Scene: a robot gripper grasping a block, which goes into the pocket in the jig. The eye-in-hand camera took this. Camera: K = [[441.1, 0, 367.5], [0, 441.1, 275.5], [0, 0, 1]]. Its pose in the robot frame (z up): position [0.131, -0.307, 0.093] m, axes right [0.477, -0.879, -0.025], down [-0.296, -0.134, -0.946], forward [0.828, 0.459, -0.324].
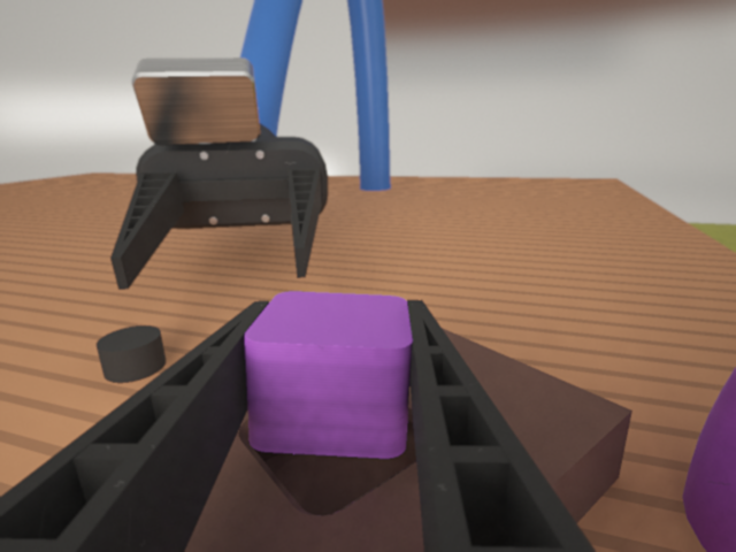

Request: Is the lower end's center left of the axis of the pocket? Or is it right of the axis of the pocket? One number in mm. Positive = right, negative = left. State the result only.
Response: -1
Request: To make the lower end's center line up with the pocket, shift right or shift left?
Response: right
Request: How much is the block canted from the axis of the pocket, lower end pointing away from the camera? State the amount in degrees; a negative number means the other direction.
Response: -3.7
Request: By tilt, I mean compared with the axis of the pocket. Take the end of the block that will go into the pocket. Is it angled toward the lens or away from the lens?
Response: Toward the lens
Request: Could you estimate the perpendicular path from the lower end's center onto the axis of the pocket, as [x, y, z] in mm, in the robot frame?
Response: [-0.5, -1.2, 0.0]
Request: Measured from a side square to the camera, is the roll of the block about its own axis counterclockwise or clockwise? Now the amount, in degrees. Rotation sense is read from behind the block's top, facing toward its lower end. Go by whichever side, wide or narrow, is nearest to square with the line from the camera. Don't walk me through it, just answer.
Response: clockwise, 6.0°
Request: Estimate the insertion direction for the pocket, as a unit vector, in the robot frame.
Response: [0.00, 0.00, -1.00]
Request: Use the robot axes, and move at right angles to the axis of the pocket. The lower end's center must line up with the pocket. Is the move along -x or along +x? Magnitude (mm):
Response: -x, 1 mm
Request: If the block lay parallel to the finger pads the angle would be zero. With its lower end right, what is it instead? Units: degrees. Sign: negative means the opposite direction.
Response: -3.1
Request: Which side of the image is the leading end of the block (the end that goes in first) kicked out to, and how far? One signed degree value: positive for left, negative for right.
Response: 3.7°
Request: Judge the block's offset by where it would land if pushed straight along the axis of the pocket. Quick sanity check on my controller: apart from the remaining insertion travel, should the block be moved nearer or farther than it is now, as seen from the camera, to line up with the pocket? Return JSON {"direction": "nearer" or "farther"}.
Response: {"direction": "nearer"}
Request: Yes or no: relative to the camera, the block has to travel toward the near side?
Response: Yes
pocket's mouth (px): (338, 431)
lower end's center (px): (334, 410)
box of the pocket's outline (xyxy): [239, 376, 442, 517]
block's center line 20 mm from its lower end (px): (335, 334)
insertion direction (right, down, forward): [0.02, 0.95, 0.32]
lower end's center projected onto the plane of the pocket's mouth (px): (335, 428)
